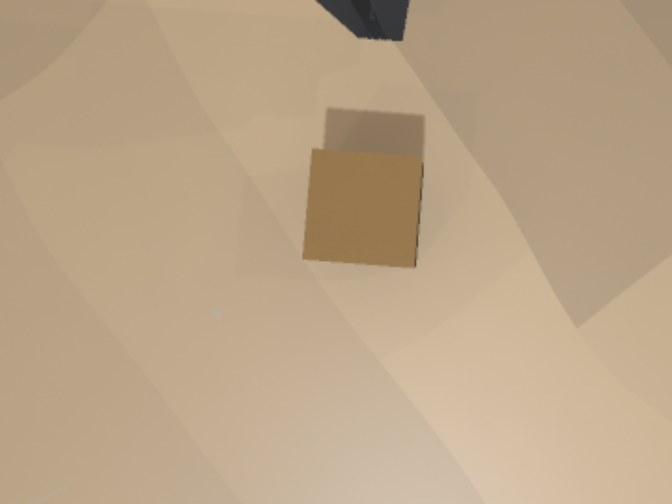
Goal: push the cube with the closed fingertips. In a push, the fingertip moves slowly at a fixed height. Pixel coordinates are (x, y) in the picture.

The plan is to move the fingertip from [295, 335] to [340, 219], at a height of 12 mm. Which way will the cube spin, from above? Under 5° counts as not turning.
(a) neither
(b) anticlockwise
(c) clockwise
c
